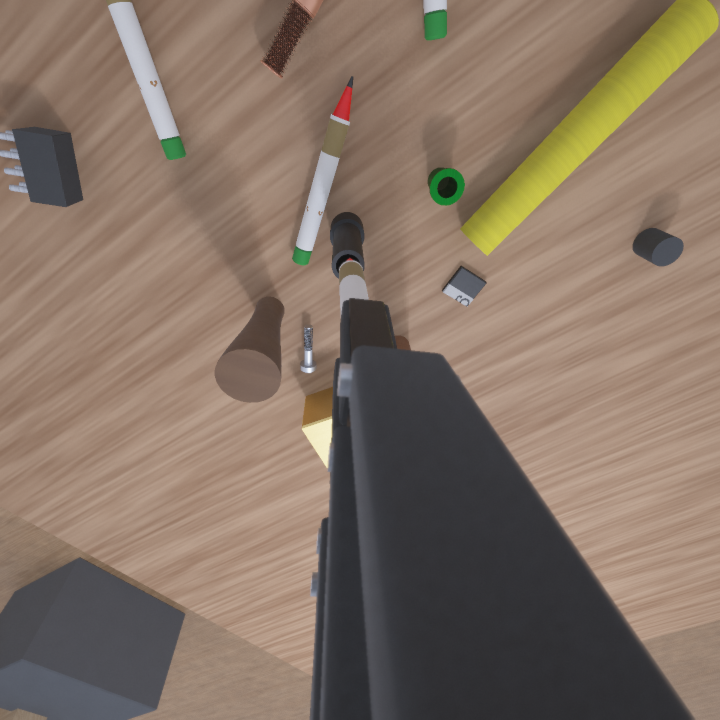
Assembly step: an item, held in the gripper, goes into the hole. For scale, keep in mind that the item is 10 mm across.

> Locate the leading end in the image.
(349, 258)
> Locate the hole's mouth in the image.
(348, 266)
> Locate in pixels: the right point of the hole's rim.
(360, 265)
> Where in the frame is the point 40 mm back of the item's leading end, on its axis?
(353, 292)
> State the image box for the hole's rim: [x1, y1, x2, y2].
[335, 254, 360, 277]
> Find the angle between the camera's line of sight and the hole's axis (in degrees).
20 degrees
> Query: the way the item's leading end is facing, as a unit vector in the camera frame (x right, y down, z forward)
[-0.05, -0.52, 0.85]
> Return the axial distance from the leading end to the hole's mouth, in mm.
3 mm
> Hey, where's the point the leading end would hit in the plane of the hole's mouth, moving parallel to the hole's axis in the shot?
(349, 256)
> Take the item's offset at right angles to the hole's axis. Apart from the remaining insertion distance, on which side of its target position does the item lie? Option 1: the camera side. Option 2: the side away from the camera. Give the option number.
1
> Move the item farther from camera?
Yes
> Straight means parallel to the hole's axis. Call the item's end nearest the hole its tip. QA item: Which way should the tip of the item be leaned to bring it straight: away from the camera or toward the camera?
The tip should be leaned 2° toward the camera.
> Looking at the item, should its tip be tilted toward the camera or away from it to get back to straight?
toward
